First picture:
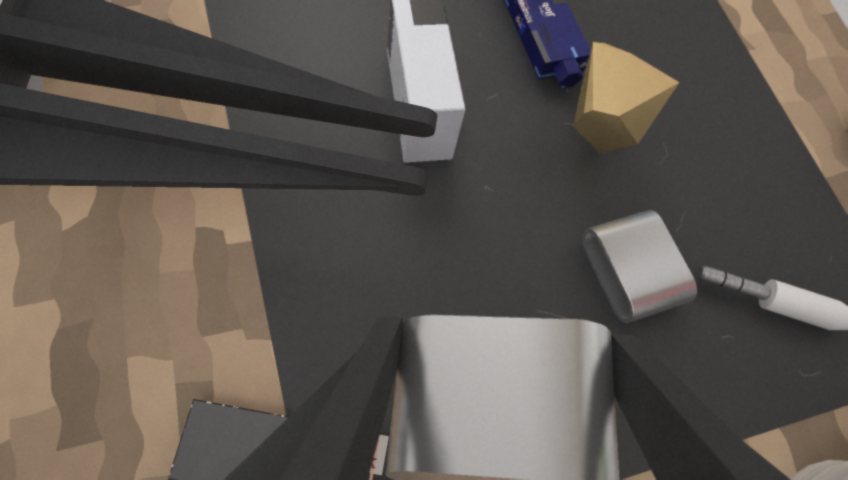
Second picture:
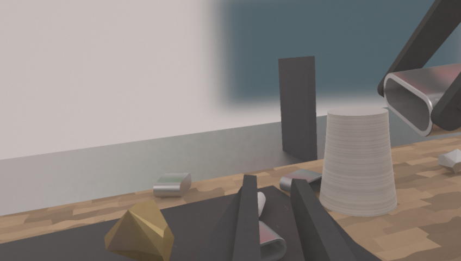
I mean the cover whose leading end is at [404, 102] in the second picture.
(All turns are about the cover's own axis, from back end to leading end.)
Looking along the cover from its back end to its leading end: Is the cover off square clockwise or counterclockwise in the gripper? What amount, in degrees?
Counterclockwise, 7°
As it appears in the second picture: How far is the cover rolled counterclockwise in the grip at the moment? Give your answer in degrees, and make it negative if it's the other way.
-7
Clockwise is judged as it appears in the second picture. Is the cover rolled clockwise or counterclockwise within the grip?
Clockwise
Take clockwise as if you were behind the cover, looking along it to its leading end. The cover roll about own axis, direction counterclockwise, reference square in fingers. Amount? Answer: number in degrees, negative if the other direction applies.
7
